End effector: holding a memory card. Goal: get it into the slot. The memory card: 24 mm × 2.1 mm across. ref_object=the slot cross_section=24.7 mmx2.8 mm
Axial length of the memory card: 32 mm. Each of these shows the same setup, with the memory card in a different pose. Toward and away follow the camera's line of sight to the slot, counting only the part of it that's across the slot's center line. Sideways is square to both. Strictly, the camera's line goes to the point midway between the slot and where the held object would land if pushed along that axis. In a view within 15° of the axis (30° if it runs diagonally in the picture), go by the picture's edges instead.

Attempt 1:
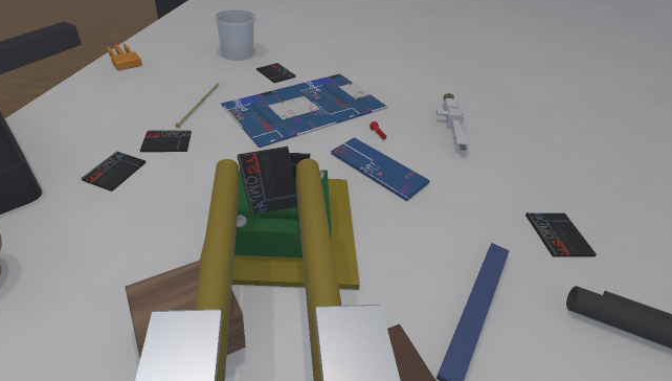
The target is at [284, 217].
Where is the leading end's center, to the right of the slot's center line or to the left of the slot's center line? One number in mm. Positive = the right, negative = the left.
-4.9
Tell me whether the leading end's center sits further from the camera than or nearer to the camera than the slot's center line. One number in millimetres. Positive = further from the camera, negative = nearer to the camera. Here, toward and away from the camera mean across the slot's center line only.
0.3
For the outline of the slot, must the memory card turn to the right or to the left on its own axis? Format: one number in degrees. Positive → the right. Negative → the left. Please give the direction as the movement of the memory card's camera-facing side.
-4
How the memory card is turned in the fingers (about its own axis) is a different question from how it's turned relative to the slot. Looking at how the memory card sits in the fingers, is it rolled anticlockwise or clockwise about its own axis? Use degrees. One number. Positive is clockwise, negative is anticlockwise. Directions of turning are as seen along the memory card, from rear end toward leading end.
1
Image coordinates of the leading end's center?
[274, 209]
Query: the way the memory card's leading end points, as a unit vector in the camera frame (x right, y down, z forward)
[0.16, 0.89, 0.43]
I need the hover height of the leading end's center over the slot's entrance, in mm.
4.8

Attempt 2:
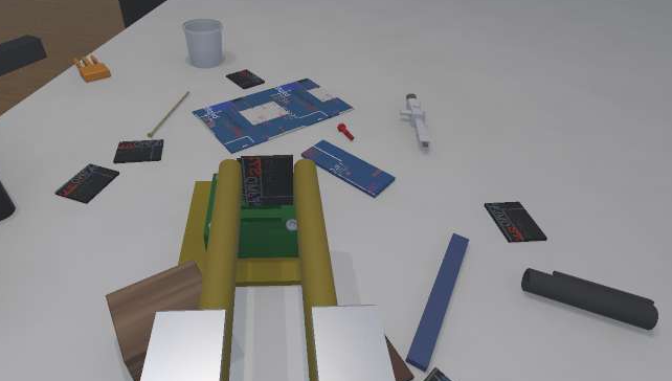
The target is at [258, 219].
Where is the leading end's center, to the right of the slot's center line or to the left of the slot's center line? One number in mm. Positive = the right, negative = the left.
6.0
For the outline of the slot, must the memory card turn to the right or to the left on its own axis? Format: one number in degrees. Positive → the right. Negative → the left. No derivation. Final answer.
0
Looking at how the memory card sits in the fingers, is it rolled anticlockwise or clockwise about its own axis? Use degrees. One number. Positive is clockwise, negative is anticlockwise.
0
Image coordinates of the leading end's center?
[269, 204]
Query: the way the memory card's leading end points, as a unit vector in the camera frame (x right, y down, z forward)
[-0.01, 0.73, 0.68]
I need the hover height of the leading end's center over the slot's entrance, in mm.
11.3

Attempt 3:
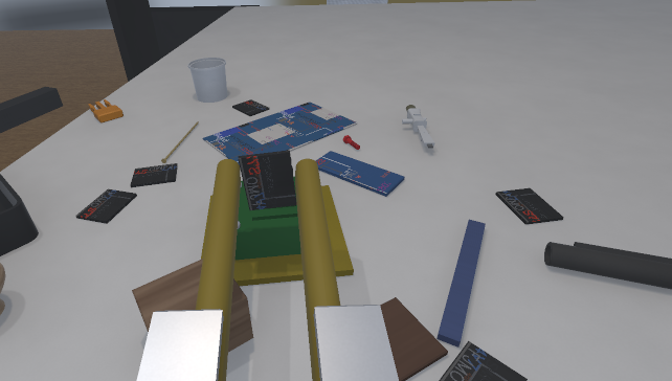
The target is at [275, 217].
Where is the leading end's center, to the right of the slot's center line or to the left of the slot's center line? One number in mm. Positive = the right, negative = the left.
-0.5
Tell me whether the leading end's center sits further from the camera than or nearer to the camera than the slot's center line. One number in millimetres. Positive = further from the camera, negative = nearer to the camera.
-7.8
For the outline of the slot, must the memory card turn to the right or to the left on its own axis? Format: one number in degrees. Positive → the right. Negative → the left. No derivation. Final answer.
2
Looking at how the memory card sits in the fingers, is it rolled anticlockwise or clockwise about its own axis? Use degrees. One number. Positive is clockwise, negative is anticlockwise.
0
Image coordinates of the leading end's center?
[273, 206]
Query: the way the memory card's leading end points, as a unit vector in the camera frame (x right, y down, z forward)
[0.10, 0.80, 0.59]
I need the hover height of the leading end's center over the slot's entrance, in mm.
12.8

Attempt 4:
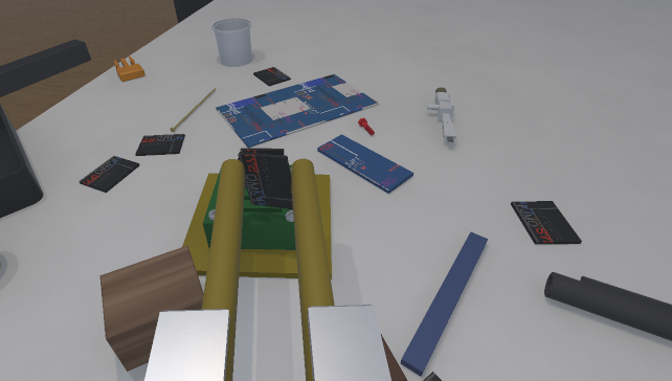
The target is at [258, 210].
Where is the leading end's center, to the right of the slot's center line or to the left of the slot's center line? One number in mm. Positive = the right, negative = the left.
8.0
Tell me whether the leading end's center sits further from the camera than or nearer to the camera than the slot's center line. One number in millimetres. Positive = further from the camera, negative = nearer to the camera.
-4.2
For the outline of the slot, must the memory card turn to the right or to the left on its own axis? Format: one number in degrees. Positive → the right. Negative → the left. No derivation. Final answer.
15
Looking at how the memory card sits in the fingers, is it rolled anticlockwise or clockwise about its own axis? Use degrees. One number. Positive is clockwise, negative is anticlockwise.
21
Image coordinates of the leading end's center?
[273, 206]
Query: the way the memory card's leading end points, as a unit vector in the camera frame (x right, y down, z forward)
[0.13, 0.78, 0.61]
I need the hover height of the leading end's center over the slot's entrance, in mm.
5.7

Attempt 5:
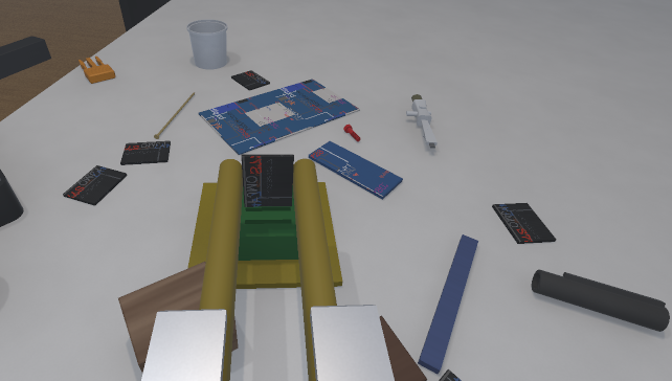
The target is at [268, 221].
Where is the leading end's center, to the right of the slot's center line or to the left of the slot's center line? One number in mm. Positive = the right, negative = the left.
0.0
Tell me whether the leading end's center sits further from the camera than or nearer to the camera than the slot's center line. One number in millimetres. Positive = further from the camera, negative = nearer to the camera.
0.0
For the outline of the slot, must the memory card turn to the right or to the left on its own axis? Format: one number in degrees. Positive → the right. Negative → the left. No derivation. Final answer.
0
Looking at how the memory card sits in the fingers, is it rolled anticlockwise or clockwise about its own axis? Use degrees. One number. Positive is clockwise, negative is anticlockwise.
0
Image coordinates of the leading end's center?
[268, 205]
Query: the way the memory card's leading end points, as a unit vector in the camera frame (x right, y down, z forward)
[-0.04, 0.77, 0.64]
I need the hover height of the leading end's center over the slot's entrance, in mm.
11.8

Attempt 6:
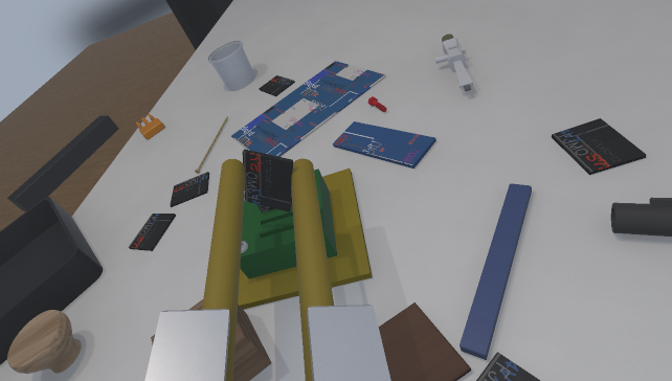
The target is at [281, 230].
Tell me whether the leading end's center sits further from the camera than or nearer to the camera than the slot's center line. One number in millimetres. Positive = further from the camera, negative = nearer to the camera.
5.6
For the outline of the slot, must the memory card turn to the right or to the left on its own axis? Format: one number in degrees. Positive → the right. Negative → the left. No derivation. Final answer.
18
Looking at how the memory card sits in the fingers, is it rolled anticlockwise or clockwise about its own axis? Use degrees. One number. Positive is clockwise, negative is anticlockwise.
21
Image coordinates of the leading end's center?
[267, 205]
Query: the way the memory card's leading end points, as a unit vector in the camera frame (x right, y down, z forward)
[-0.04, 0.77, 0.64]
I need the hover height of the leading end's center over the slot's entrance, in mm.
14.0

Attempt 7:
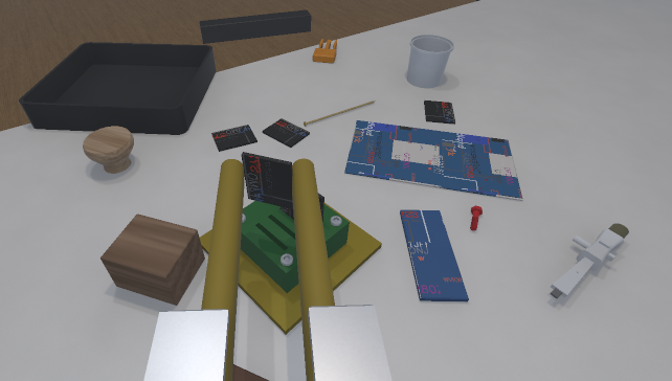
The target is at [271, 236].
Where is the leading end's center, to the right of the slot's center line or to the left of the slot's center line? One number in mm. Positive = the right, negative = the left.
1.0
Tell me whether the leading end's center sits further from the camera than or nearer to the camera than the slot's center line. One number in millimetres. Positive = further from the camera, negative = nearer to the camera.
1.8
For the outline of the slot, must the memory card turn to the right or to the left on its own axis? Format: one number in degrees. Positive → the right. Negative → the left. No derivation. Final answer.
-29
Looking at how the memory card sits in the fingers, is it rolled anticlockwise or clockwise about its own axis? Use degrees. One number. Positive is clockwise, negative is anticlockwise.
21
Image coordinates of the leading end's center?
[270, 202]
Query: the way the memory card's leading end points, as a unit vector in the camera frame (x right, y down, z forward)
[0.02, 0.68, 0.73]
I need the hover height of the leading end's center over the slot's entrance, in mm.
24.8
